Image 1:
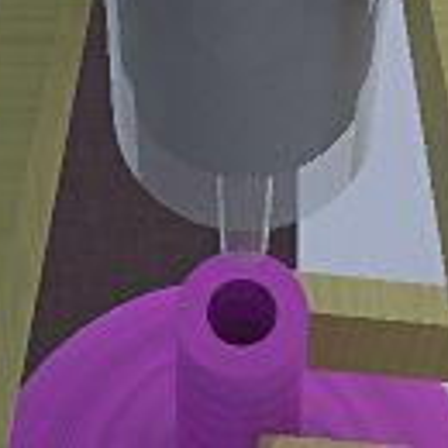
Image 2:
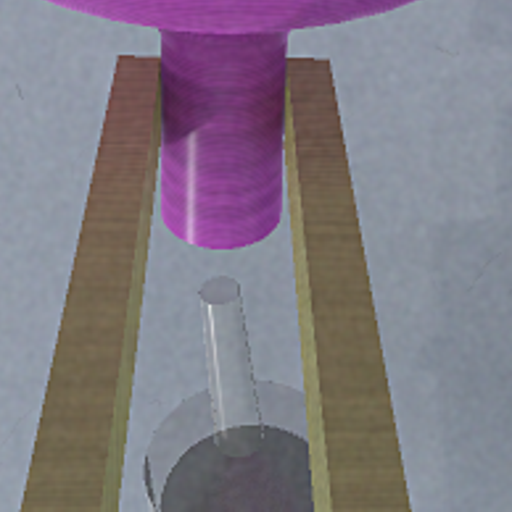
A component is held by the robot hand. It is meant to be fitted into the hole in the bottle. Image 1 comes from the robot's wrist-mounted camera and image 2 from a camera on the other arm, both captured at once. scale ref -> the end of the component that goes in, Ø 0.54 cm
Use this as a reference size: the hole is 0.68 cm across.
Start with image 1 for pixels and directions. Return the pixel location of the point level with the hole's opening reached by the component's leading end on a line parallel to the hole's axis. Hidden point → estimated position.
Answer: [241, 311]
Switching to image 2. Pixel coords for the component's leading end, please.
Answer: [219, 290]
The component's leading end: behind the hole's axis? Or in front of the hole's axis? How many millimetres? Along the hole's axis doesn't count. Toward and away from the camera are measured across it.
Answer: 0.0 mm
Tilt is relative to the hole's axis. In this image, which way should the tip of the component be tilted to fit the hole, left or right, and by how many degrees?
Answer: Right, 7 degrees
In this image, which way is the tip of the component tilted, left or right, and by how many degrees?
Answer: Left, 7 degrees
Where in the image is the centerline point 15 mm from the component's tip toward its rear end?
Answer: [234, 400]
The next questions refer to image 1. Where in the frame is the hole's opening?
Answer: [241, 311]
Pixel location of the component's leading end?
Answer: [243, 242]
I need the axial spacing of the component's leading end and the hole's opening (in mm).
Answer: 10.4
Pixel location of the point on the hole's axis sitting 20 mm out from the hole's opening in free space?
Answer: [246, 175]
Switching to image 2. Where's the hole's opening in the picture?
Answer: [221, 208]
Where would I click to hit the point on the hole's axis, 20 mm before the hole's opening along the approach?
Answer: [218, 363]
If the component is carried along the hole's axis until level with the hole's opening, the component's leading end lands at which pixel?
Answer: [221, 208]
